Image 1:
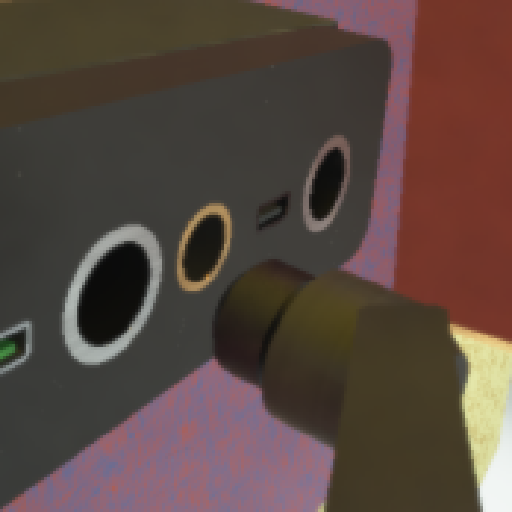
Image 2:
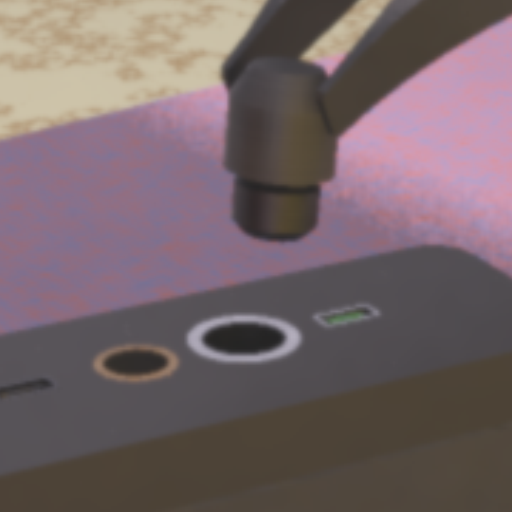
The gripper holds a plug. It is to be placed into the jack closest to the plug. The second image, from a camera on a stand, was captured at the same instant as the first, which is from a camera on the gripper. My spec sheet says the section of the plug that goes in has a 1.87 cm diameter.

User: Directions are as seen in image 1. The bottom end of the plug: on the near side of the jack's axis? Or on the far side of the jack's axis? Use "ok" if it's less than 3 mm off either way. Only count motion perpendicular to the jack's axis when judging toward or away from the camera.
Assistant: near side
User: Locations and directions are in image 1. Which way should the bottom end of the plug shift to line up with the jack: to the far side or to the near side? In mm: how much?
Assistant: 7.0 mm to the far side
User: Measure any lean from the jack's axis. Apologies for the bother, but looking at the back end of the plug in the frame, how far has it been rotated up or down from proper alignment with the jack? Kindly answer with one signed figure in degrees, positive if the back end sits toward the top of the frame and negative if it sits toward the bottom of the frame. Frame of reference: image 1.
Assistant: -5°
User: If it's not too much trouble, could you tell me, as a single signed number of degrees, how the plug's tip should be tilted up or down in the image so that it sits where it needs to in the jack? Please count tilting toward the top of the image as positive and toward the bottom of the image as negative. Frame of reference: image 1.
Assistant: -5°
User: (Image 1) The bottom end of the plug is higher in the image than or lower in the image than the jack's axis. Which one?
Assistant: higher
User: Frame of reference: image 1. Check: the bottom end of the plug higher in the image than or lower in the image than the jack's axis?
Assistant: higher
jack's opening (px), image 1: (115, 294)
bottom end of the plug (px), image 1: (240, 308)
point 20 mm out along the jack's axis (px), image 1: (212, 330)
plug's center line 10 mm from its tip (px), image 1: (291, 333)
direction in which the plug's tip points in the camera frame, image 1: [-0.85, -0.31, 0.43]
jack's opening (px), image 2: (243, 338)
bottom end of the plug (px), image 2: (273, 233)
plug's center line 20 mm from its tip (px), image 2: (281, 142)
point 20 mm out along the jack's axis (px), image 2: (242, 254)
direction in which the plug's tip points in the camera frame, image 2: [-0.11, 0.92, 0.38]
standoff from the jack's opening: 26.9 mm
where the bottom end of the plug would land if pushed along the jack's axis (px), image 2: (274, 347)
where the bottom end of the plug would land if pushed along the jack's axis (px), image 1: (103, 259)
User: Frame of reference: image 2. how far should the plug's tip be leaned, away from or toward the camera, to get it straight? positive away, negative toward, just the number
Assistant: +5°
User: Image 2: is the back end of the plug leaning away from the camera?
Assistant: yes
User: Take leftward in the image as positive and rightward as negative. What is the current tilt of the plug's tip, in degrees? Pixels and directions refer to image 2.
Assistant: 6°
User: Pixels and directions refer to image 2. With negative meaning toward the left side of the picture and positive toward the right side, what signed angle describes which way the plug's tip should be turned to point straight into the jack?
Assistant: +6°
